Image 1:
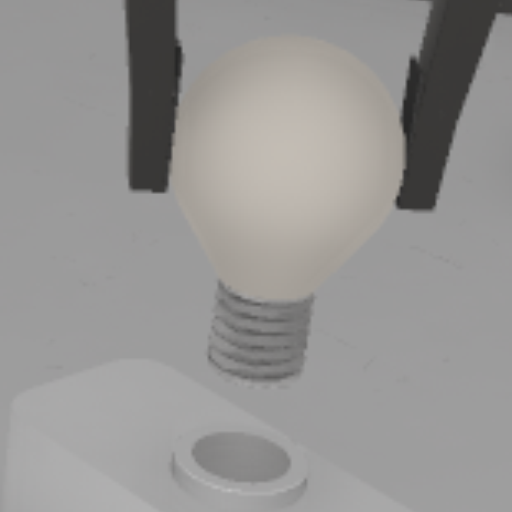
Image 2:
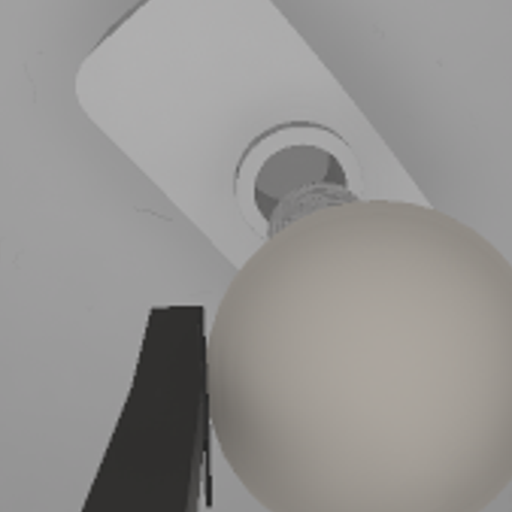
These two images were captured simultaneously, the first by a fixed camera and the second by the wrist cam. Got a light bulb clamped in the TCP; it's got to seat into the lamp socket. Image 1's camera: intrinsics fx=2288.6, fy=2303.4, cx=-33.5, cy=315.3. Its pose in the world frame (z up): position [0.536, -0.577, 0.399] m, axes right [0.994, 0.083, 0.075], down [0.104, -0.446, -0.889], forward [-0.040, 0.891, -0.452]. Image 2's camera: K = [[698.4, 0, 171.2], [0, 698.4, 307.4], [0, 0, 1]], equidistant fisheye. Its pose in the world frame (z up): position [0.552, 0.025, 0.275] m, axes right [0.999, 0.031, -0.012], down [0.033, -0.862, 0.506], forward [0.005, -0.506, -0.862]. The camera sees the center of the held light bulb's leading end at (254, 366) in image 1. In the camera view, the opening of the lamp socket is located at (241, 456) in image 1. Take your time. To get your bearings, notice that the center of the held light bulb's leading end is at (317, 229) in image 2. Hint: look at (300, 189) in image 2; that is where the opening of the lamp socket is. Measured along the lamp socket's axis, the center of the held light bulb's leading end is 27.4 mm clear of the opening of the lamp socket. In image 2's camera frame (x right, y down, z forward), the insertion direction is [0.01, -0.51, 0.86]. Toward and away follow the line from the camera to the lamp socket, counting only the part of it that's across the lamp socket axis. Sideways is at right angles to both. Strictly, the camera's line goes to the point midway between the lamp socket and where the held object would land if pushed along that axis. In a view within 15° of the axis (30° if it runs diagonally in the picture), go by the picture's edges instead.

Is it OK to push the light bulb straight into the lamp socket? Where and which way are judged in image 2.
Yes. It's lined up and straight, so slide it straight in.
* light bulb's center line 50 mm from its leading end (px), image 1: (280, 191)
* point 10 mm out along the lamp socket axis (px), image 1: (246, 424)
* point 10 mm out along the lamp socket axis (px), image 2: (306, 203)
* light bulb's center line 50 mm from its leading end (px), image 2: (363, 341)
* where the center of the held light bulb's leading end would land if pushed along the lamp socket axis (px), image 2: (300, 189)
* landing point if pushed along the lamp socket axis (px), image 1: (240, 456)
